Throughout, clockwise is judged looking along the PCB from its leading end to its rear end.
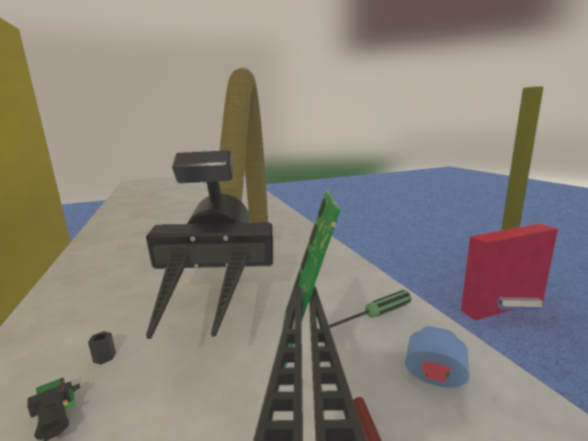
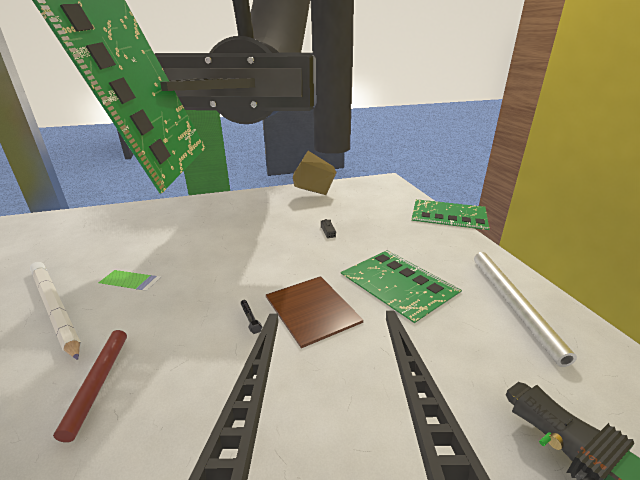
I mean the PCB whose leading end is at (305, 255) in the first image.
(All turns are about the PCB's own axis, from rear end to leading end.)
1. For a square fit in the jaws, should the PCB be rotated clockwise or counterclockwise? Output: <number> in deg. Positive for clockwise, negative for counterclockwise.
19

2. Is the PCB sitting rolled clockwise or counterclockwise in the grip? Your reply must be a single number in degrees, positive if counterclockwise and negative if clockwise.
19
